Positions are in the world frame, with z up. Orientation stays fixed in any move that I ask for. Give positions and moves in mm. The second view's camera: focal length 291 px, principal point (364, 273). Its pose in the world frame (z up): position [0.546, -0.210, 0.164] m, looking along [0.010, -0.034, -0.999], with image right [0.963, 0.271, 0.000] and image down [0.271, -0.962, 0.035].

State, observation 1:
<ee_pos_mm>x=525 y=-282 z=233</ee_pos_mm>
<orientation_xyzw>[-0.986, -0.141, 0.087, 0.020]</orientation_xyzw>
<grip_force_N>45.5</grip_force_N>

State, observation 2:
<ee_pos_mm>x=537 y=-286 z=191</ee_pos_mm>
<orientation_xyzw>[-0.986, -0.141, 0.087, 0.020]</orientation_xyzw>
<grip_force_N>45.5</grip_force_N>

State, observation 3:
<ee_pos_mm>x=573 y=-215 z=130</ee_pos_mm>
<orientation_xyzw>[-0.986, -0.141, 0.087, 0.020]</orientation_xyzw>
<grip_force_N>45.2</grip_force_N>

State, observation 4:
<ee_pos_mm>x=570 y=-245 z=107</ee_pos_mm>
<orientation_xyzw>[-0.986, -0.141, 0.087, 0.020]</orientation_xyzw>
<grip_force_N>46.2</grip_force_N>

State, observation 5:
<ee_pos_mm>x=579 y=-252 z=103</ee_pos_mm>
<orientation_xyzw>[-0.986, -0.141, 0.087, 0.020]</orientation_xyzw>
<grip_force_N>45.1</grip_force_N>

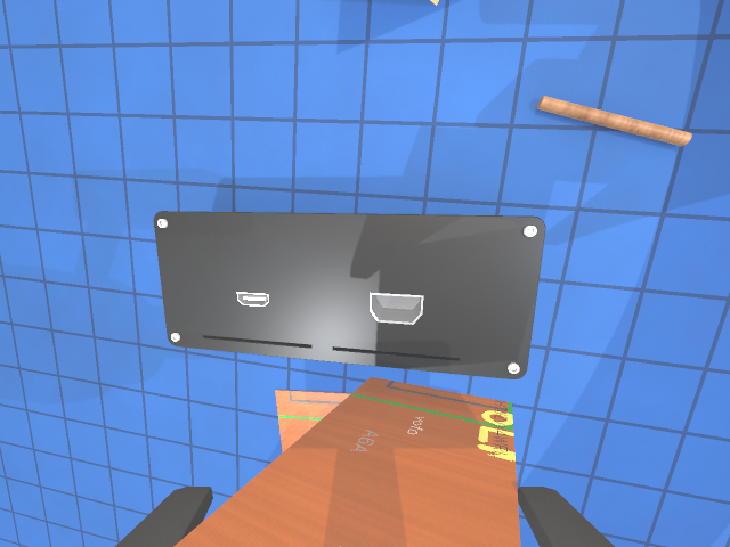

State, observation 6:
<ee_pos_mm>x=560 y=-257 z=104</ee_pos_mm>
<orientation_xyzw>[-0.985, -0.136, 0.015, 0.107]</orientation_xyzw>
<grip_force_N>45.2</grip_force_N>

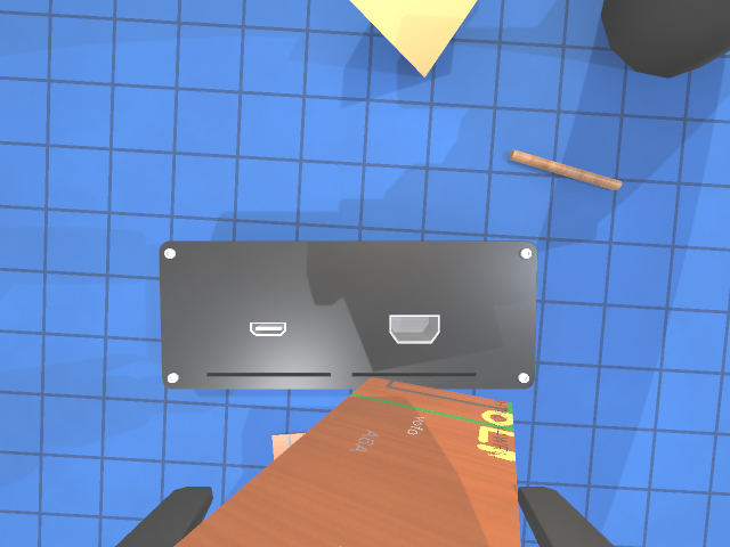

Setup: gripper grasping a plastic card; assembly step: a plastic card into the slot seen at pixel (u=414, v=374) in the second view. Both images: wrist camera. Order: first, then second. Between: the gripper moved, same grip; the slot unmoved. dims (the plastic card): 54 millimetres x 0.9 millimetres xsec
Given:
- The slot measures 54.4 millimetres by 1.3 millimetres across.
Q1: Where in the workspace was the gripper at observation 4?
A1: x=570 y=-245 z=107
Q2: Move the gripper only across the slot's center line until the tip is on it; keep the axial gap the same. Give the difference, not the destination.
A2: x=-5 y=-1 z=0
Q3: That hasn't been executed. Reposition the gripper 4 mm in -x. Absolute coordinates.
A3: x=556 y=-257 z=104
